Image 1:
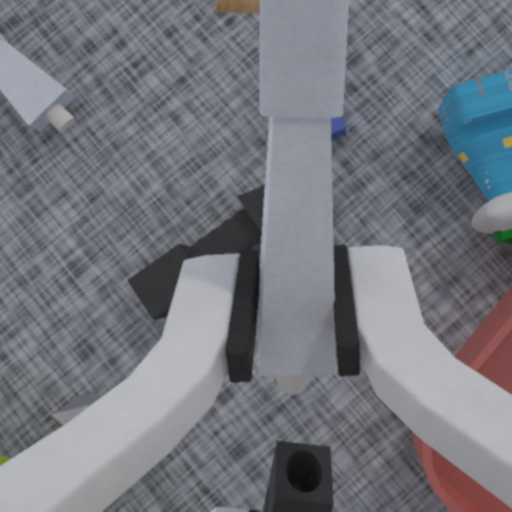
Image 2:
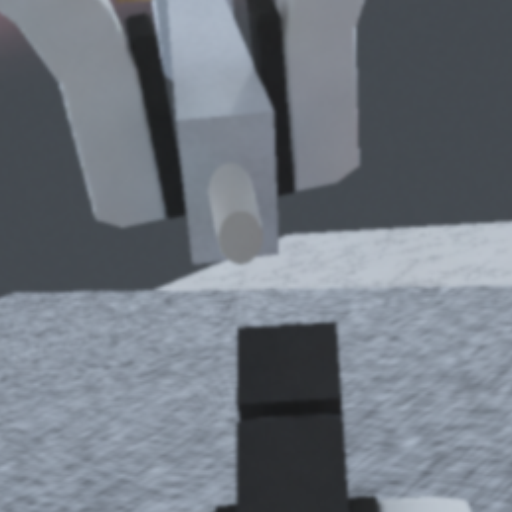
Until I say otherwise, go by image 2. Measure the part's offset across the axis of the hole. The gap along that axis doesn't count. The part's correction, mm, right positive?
4.4 mm

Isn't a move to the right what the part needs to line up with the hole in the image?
Yes

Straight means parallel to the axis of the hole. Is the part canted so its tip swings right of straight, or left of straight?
Right

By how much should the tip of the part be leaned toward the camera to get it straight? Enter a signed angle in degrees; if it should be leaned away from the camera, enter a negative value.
-3°

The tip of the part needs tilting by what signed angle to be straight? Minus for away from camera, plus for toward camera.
-3°

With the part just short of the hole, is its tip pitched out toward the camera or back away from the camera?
Out toward the camera
